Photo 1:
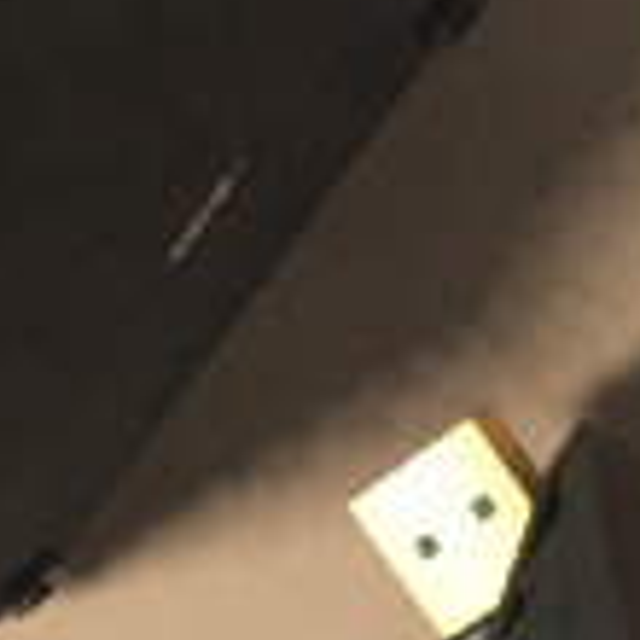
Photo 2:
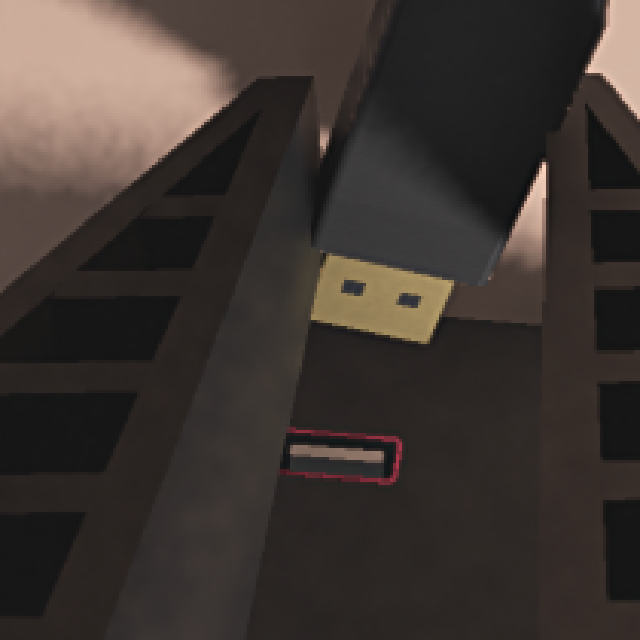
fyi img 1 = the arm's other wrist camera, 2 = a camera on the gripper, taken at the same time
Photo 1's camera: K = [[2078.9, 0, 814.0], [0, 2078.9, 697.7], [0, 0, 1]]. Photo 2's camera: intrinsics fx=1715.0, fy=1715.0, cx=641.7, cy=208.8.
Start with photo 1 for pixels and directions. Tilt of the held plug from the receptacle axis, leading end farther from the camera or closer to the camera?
closer
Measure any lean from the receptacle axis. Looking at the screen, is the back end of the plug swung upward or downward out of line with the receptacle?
downward
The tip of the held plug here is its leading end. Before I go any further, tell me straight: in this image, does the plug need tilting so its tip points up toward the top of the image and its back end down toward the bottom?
No
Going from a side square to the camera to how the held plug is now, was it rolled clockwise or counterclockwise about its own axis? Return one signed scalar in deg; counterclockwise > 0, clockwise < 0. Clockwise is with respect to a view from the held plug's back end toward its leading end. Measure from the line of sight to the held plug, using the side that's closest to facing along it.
24.7
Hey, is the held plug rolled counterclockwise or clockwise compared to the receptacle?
counterclockwise
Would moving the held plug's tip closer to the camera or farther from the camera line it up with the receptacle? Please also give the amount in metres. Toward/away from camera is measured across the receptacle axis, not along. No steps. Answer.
closer, 0.0020 m
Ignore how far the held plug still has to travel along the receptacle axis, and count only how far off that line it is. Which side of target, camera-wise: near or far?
Far.
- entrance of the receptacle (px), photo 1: (211, 218)
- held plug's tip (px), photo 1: (419, 453)
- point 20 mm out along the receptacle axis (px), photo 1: (429, 409)
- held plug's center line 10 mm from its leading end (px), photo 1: (501, 569)
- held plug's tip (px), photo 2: (367, 314)
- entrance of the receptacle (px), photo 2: (335, 455)
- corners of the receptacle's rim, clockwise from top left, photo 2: (278, 431), (399, 441), (392, 480), (269, 470)
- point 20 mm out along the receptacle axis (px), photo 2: (330, 327)
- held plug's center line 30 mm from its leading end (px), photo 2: (458, 88)
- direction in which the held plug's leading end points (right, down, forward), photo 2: [-0.36, 0.67, 0.65]
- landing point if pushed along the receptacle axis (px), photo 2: (369, 450)
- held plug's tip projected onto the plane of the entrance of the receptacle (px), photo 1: (190, 255)
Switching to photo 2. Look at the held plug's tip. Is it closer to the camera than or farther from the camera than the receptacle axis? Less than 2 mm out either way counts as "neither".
neither
